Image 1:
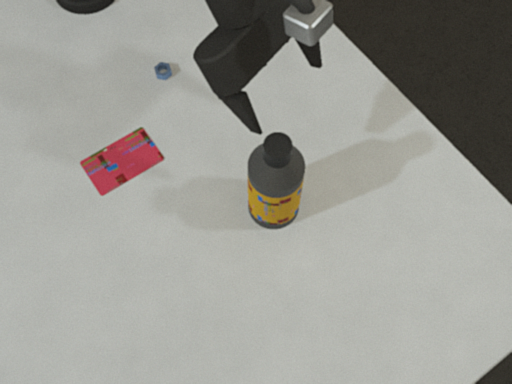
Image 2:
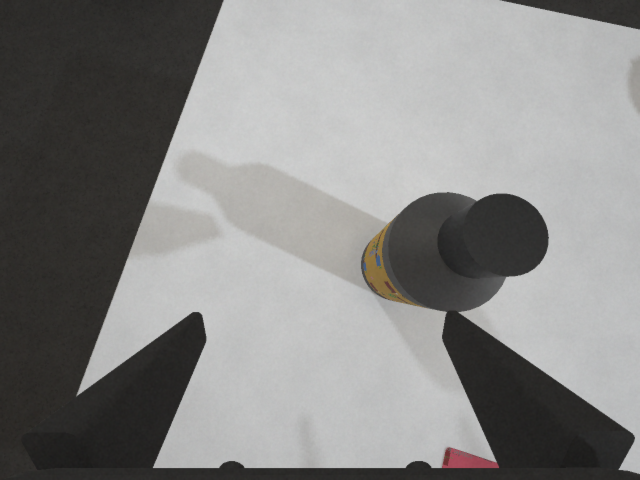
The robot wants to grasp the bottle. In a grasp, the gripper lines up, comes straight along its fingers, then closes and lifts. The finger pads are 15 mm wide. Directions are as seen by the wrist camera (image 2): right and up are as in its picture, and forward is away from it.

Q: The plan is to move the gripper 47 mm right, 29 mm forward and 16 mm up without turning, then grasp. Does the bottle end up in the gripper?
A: Yes.
